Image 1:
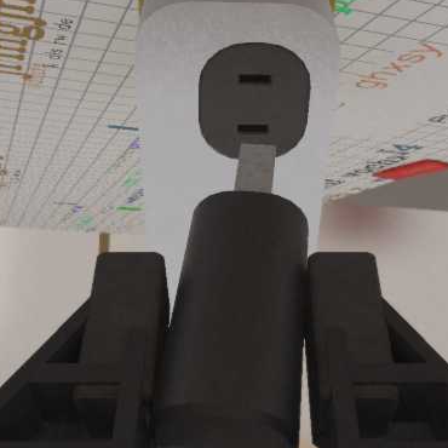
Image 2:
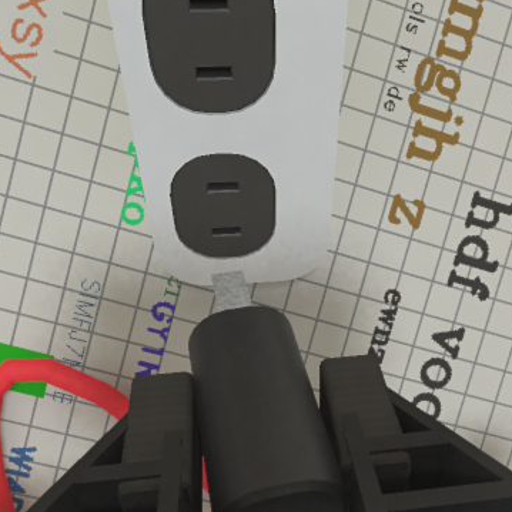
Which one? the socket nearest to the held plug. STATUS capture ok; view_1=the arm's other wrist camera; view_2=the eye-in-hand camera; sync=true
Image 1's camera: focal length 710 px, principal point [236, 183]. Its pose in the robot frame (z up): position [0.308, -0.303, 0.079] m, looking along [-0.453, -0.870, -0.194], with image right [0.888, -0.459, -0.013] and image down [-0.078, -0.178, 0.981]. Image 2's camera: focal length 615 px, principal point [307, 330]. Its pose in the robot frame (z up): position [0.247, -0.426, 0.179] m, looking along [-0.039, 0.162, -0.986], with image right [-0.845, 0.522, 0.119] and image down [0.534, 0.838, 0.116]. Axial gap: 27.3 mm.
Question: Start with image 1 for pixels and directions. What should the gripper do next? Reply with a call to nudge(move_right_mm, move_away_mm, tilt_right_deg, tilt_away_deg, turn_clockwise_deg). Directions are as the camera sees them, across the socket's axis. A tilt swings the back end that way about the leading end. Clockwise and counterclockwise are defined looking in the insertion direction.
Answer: nudge(-0.3, 2.2, 7, -5, 1)
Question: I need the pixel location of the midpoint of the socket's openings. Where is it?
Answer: [253, 105]
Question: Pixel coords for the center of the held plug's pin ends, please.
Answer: [258, 172]
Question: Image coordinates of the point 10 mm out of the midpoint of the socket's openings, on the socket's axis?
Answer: [254, 130]
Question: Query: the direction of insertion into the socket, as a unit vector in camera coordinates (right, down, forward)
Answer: [0.00, -0.62, 0.79]
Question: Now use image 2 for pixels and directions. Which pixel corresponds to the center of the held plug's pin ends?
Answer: [229, 298]
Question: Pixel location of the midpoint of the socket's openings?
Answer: [224, 210]
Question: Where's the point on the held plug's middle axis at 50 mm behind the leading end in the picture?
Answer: [277, 505]
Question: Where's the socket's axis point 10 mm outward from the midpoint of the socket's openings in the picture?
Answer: [226, 237]
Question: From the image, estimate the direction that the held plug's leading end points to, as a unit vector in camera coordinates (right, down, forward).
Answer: [-0.23, -0.66, 0.72]
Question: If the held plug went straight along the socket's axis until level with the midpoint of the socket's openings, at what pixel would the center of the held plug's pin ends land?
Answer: [225, 218]
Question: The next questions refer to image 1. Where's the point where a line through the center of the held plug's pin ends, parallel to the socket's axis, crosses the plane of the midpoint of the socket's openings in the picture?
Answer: [254, 96]
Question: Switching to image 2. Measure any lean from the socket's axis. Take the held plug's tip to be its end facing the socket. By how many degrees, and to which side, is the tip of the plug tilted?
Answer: 6° to the left
